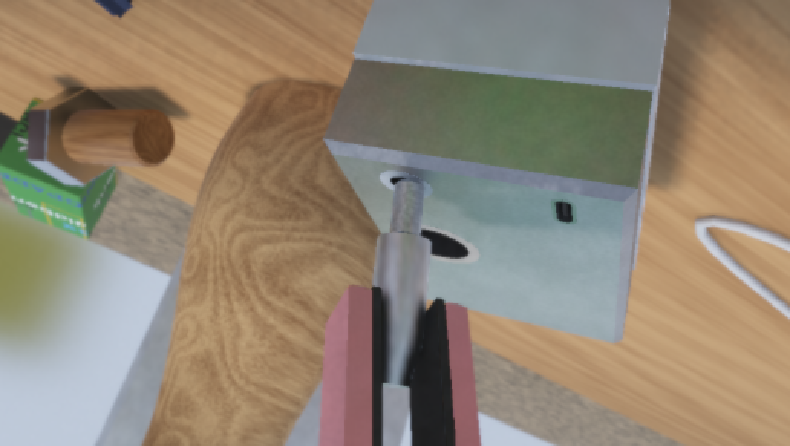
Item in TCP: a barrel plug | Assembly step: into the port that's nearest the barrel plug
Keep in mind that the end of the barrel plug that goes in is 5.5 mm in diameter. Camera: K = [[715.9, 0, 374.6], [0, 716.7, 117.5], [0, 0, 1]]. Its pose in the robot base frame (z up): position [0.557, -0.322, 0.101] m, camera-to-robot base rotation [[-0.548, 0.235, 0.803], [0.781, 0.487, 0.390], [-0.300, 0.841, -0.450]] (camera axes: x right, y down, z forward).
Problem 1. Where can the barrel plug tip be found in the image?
(410, 182)
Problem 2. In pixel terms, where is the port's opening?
(405, 184)
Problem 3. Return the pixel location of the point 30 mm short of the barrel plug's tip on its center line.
(393, 352)
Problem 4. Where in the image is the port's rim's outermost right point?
(421, 189)
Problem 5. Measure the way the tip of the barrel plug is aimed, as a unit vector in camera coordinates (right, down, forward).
[0.11, -0.90, 0.43]
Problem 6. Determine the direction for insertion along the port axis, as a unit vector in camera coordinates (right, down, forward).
[0.30, -0.84, 0.45]
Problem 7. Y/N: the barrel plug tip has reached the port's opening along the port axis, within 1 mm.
yes
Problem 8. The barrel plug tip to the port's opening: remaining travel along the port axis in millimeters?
0.5 mm
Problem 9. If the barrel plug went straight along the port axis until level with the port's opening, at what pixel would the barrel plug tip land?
(410, 180)
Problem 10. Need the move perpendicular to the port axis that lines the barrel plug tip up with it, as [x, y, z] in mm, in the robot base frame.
[2.6, 0.8, 0.0]
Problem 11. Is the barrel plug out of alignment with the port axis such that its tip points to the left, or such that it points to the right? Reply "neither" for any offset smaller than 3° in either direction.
left
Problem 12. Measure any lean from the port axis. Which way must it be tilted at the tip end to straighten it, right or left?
right
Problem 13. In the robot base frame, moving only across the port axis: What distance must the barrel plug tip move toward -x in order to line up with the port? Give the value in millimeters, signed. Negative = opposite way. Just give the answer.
-2.6
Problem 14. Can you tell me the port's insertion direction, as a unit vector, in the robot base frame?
[0.00, 0.00, -1.00]
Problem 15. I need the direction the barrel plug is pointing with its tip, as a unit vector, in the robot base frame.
[0.07, -0.18, -0.98]
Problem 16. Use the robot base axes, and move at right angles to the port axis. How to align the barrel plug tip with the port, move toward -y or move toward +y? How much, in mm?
+y, 0.8 mm
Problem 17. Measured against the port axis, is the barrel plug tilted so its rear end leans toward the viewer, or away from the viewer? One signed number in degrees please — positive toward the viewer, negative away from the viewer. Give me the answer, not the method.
-2
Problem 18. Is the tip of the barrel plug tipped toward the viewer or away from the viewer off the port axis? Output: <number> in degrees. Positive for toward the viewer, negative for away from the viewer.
+2
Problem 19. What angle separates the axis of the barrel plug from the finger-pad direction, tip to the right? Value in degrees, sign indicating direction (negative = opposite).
0
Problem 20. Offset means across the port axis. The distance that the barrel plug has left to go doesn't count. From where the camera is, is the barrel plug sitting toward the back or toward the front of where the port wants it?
front
